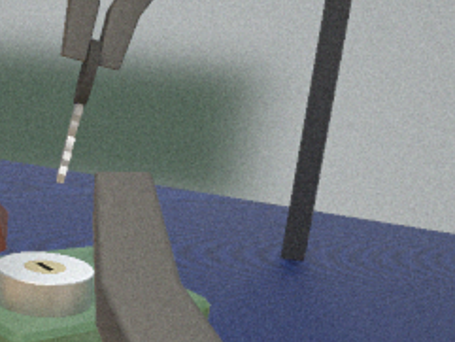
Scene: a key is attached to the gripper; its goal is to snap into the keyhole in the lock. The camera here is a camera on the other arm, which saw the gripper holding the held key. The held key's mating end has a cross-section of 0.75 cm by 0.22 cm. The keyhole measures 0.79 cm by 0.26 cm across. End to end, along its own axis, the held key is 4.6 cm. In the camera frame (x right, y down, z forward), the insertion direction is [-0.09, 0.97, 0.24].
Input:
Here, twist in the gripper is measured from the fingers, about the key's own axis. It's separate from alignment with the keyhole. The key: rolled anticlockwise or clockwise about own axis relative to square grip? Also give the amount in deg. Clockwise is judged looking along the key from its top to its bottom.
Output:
Unclear from this view: somewhere between 32 degrees clockwise and 6 degrees anticlockwise. A closer look or another angle would help.
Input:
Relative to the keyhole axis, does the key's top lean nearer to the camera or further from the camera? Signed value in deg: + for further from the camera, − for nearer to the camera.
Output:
4
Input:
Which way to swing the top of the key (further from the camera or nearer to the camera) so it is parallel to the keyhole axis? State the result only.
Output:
Nearer
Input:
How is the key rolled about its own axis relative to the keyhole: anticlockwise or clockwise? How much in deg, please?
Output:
Hard to tell from this view: somewhere between 36 degrees clockwise and 2 degrees anticlockwise. I'd look again from closer, or from another side.
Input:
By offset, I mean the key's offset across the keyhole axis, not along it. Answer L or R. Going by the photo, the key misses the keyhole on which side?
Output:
R
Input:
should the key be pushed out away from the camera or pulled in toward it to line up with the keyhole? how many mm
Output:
pulled in toward the camera, 10.4 mm
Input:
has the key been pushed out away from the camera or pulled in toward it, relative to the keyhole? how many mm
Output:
pushed out away from the camera, 10.4 mm
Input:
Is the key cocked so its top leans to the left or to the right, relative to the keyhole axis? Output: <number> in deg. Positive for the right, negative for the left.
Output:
9
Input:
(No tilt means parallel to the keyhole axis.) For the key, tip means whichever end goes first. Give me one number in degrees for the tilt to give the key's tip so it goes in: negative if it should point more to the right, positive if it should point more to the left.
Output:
-9°
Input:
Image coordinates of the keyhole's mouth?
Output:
[45, 266]
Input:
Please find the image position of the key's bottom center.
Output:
[59, 182]
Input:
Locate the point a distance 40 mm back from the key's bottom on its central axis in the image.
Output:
[91, 57]
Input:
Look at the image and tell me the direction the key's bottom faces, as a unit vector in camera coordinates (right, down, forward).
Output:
[-0.25, 0.95, 0.17]
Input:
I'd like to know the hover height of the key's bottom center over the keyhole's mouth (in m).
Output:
0.0253 m
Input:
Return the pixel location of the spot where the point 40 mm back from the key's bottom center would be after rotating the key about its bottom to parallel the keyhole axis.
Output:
[71, 54]
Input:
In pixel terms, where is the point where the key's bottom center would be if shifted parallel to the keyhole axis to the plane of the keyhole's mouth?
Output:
[53, 257]
